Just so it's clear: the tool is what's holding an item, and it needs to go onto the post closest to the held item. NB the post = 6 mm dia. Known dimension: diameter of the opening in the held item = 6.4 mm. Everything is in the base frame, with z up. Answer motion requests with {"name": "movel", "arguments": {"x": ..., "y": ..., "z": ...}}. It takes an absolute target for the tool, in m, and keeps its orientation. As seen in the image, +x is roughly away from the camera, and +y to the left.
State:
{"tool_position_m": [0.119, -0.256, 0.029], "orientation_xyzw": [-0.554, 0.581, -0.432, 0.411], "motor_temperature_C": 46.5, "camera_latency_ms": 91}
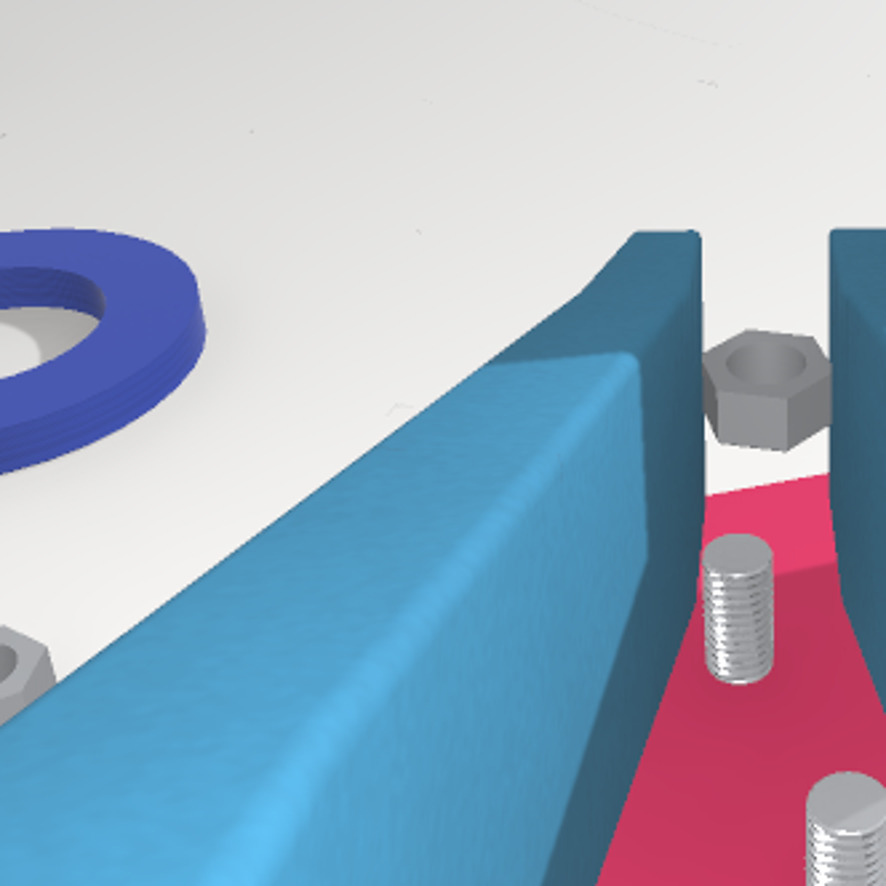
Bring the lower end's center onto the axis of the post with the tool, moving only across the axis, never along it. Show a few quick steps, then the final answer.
Now at [0.119, -0.256, 0.029]
Move by [-0.002, 0.003, 0.000]
x: 0.119 - 0.002 = 0.117
y: -0.256 + 0.003 = -0.253
z: 0.029 + 0.000 = 0.029
Final answer: {"name": "movel", "arguments": {"x": 0.117, "y": -0.253, "z": 0.029}}
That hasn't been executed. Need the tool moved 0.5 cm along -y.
{"name": "movel", "arguments": {"x": 0.119, "y": -0.261, "z": 0.029}}
